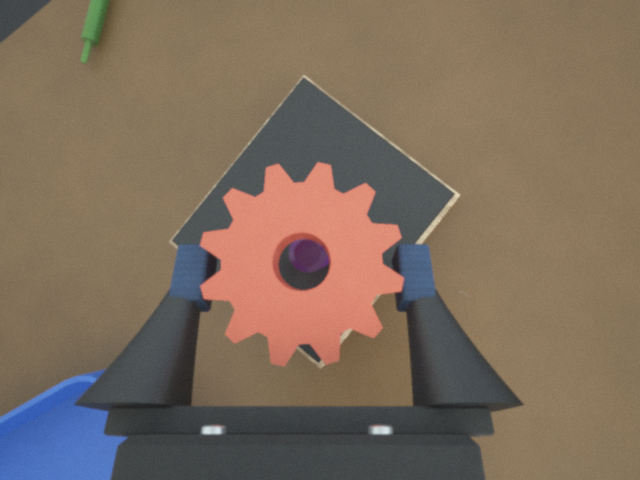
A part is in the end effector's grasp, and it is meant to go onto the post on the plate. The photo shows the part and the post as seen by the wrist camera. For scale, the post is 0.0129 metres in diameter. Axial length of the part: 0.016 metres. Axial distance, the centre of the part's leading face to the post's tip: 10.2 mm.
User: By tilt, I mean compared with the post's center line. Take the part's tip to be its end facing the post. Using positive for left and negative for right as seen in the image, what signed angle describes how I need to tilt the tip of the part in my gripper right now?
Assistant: -3.1°
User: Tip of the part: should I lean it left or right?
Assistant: Right.
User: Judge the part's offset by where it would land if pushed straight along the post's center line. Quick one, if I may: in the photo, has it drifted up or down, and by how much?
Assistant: Down, 4 mm
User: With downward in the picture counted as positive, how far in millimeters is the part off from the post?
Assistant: +4 mm
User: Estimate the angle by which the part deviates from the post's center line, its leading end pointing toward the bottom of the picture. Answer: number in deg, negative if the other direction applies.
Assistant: 3.3
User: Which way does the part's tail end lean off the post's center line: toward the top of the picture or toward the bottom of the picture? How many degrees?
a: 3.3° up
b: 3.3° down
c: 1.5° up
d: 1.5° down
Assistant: a
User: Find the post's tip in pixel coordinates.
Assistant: [307, 252]
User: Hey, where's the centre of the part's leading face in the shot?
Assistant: [304, 264]
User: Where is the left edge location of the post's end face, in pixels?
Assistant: [294, 252]
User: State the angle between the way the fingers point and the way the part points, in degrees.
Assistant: 67.9°
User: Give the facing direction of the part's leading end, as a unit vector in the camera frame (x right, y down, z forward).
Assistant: [0.00, 0.11, 0.99]
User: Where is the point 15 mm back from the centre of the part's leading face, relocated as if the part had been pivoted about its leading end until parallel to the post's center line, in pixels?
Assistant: [298, 265]
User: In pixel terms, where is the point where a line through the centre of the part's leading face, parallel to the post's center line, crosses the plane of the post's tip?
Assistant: [306, 263]
